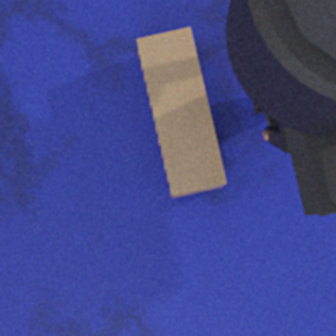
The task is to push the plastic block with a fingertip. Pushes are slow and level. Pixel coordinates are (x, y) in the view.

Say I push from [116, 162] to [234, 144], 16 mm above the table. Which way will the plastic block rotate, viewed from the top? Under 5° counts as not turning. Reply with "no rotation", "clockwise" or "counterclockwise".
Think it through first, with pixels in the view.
In the view, it goes mostly right.
The center of mass is at [180, 116].
The push's line passes below the center of mass.
Pushing right, below the center of mass, turns it counterclockwise.
Answer: counterclockwise
